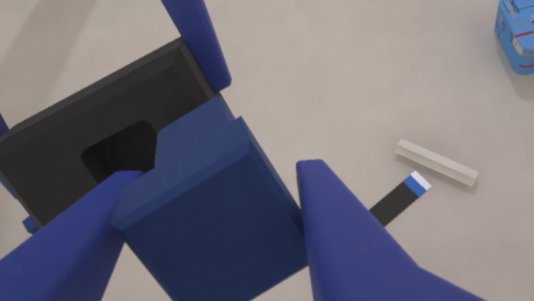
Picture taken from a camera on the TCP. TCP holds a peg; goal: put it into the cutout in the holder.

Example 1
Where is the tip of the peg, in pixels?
(207,142)

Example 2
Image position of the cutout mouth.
(132,167)

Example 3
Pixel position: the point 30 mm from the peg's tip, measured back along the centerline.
(219,218)

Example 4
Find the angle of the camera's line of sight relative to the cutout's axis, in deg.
25°

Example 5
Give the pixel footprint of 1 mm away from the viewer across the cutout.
4.6

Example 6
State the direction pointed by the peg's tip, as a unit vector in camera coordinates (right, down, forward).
[-0.17, -0.28, 0.94]

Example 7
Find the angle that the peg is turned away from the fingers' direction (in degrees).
9°

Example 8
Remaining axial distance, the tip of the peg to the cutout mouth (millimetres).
3 mm

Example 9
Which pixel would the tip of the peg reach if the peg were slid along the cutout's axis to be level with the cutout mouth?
(208,136)

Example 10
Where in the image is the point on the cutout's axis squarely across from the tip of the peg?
(129,174)

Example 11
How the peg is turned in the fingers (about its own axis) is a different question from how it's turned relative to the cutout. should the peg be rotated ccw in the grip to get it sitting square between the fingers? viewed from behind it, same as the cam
no

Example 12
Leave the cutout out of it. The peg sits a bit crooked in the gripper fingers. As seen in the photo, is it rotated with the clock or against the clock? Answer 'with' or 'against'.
against

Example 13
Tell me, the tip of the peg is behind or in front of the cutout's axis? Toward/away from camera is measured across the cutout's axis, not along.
In front

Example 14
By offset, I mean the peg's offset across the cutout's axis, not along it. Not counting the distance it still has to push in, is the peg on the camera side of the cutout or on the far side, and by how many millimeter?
On the camera side, 11 mm.

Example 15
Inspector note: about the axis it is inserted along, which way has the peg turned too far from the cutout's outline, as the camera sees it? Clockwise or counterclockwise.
counterclockwise

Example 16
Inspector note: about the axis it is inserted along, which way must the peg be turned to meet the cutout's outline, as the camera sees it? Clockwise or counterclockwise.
clockwise

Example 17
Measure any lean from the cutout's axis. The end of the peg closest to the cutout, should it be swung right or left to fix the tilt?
It should be swung right.

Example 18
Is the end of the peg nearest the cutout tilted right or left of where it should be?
left
